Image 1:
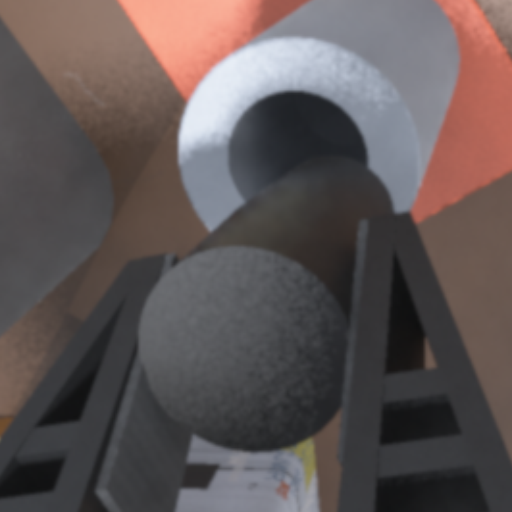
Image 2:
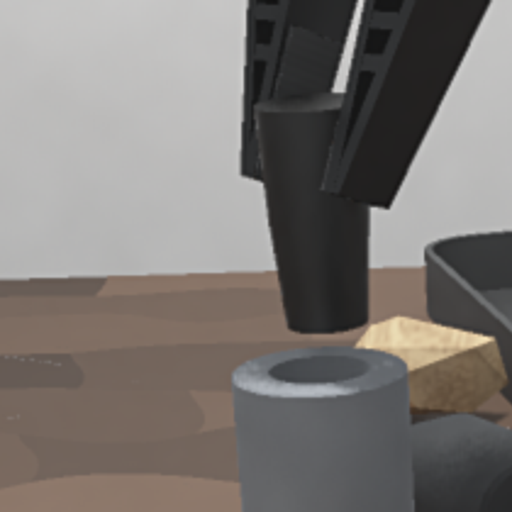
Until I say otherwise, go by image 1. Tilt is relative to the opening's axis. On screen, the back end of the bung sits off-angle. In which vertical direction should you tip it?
Down
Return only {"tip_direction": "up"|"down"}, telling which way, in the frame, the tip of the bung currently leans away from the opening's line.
{"tip_direction": "down"}
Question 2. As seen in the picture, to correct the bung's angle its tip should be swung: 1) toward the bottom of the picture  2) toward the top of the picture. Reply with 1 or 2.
2
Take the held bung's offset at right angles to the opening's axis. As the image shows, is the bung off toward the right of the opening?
Yes
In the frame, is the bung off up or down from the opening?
down
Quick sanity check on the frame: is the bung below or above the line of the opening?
Below
